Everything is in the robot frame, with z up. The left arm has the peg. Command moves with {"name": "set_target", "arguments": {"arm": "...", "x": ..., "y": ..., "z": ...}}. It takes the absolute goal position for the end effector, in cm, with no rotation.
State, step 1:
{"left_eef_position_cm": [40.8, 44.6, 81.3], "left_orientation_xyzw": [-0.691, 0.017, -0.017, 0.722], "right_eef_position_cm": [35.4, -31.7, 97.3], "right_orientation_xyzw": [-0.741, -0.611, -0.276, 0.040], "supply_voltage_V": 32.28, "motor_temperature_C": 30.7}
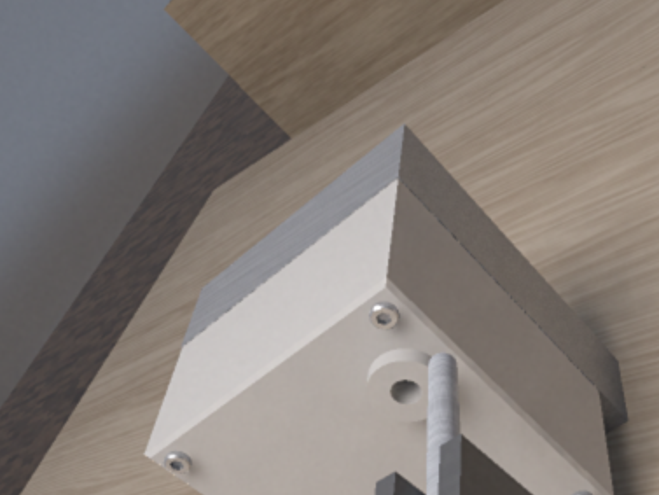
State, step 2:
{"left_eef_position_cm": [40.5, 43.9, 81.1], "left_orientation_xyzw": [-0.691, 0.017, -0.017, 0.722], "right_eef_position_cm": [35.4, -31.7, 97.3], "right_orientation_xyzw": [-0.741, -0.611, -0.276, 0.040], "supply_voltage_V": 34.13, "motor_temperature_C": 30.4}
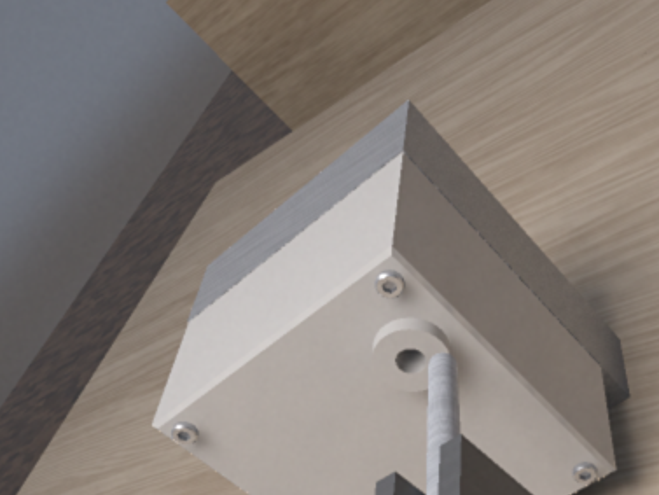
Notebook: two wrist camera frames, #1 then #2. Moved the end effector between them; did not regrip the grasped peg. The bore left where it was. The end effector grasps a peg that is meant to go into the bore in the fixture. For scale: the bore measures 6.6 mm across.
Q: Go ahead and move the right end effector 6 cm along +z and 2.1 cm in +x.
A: {"name": "set_target", "arguments": {"arm": "right", "x": 37.5, "y": -31.7, "z": 103.3}}

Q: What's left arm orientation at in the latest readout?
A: [-0.691, 0.017, -0.017, 0.722]
